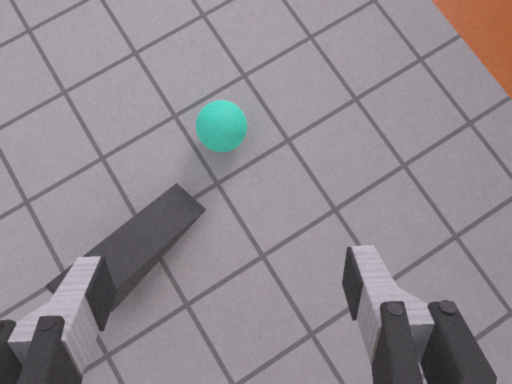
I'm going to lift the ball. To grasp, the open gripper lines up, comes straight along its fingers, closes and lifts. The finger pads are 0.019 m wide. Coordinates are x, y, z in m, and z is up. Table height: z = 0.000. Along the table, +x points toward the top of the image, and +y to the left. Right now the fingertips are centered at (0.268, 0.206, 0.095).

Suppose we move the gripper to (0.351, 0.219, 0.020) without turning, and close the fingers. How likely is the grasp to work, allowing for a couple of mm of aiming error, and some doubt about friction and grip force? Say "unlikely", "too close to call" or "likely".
too close to call

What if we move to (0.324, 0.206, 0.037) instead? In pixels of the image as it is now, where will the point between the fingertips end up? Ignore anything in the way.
(237, 162)

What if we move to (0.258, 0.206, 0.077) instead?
(230, 293)
